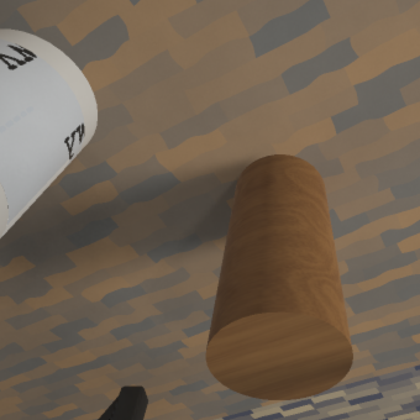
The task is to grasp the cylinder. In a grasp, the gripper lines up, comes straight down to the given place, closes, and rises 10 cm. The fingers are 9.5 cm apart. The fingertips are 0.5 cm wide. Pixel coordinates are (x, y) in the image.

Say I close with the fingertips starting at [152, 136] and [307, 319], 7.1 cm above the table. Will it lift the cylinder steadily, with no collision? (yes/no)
no
